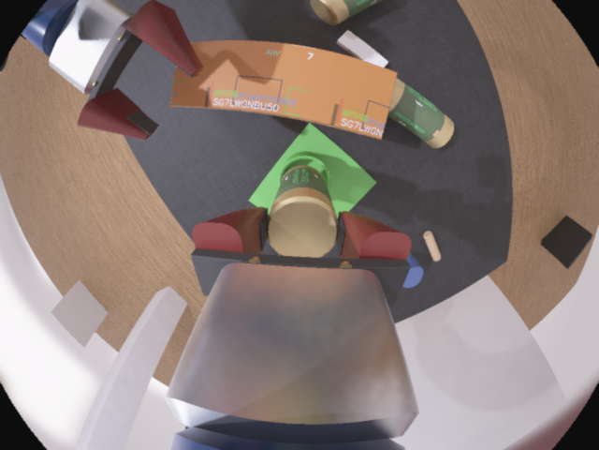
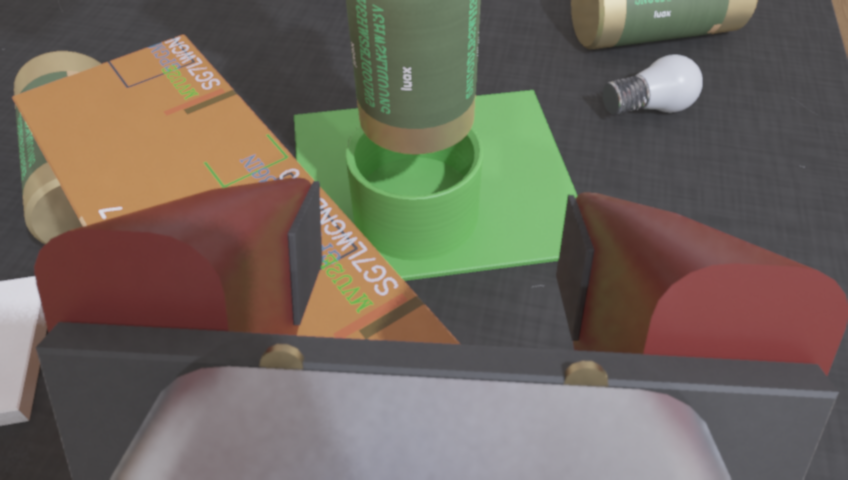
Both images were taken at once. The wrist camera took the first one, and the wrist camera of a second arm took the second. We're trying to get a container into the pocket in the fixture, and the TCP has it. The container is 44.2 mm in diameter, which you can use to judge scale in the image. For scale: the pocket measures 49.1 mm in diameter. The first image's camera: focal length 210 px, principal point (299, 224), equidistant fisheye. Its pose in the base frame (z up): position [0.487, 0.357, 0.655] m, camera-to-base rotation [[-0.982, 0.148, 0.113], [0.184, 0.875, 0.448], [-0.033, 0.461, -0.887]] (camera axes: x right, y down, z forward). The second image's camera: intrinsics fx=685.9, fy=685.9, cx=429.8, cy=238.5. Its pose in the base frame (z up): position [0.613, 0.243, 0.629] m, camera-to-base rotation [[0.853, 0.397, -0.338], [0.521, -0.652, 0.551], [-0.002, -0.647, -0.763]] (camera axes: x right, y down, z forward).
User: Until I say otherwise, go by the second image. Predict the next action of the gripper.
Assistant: It's lined up and straight, so slide it straight in.
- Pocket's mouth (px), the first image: (304, 181)
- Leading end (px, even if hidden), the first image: (303, 186)
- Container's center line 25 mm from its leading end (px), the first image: (303, 195)
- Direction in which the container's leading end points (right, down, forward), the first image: [0.02, -0.46, 0.89]
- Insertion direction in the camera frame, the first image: [0.03, -0.46, 0.89]
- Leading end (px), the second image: (416, 119)
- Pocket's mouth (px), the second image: (414, 148)
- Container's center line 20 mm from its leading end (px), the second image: (415, 76)
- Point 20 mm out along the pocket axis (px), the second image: (413, 109)
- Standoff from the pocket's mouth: 15.8 mm
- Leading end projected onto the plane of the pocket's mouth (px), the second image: (417, 149)
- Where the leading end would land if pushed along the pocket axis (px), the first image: (303, 182)
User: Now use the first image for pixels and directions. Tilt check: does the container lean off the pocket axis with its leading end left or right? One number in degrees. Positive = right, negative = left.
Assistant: -1
